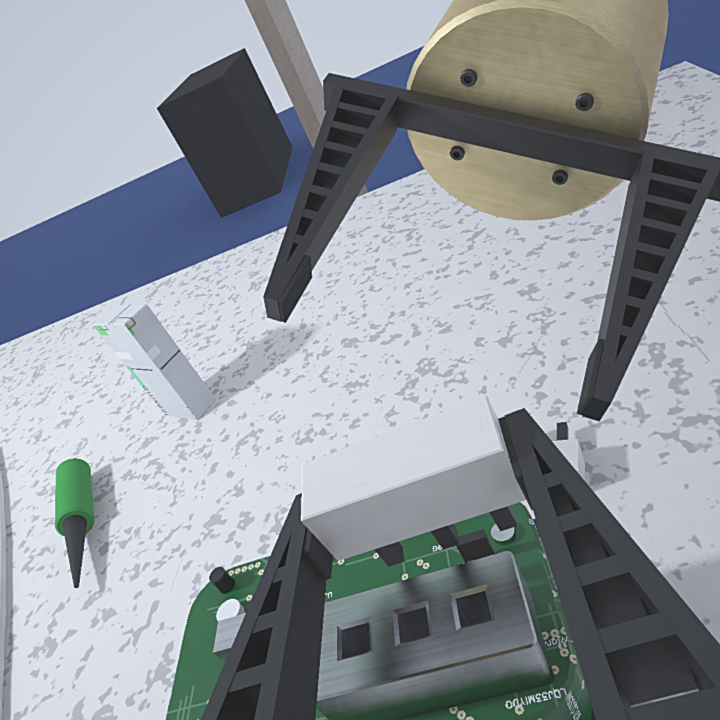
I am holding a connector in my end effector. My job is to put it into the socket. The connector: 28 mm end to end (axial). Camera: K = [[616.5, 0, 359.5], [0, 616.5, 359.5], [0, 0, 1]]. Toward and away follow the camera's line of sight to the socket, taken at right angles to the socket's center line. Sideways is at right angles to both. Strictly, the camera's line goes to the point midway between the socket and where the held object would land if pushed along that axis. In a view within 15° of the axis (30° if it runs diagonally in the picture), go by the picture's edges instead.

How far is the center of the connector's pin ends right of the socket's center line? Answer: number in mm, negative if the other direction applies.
+15

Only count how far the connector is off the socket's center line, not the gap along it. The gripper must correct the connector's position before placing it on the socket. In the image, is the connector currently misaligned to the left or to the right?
To the right
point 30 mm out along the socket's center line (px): (349, 529)
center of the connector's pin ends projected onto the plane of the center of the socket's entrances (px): (455, 550)
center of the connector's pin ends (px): (450, 539)

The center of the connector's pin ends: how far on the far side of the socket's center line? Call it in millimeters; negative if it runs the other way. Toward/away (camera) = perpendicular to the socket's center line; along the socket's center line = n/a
+9

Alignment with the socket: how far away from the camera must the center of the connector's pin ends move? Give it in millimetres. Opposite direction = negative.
-9

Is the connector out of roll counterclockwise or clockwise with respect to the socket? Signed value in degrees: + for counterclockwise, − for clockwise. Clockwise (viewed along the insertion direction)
-0.7

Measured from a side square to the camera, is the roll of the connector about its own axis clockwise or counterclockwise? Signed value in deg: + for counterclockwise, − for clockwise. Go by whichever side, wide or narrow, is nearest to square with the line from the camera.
-20.2

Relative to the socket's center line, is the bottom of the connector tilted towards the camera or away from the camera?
away

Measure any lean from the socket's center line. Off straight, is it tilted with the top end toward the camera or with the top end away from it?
Top toward
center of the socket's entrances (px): (411, 622)
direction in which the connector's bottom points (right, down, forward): [0.44, 0.68, 0.58]

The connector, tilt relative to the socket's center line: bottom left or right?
right

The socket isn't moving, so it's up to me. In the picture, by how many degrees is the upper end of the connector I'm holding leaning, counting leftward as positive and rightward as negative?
4.2°
